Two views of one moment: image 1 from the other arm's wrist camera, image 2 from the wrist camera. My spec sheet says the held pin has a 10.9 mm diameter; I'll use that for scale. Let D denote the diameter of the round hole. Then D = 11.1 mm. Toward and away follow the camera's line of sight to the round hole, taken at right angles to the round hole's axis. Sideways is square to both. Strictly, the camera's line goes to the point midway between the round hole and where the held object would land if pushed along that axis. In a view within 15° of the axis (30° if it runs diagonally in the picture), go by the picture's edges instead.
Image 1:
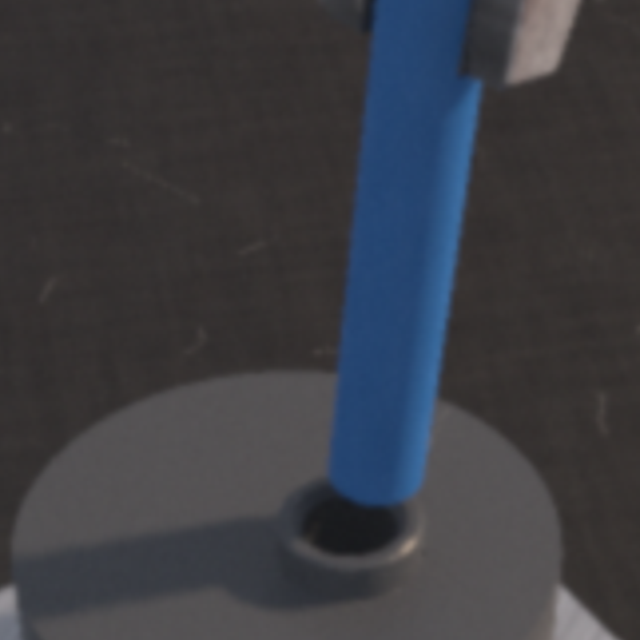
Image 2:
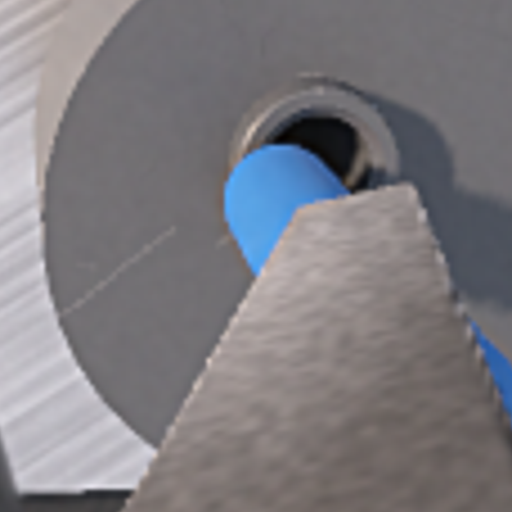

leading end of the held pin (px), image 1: (374, 479)
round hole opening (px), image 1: (349, 518)
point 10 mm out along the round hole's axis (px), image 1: (349, 446)
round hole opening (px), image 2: (320, 171)
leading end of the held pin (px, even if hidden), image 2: (277, 197)
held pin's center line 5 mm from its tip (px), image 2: (285, 207)
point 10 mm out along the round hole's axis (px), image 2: (340, 202)
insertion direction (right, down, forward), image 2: [-0.23, -0.18, 0.96]
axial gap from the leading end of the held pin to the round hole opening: 2.2 mm
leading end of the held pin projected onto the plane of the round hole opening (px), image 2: (274, 190)
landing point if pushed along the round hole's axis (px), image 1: (373, 495)
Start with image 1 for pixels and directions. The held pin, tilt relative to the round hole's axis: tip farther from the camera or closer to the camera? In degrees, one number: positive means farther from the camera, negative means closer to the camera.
4
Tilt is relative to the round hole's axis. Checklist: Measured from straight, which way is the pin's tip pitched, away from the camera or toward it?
The tip is pitched 4° away from the camera.
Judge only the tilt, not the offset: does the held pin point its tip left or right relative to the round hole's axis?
left
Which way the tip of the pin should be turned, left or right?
It should be turned to the right.
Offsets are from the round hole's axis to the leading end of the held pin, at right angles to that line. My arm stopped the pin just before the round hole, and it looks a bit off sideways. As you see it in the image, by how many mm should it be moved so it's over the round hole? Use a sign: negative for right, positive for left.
+2.8 mm
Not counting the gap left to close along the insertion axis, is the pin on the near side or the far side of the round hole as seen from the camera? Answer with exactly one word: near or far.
far
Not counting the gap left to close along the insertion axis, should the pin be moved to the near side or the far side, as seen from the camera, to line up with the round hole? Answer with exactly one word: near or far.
near
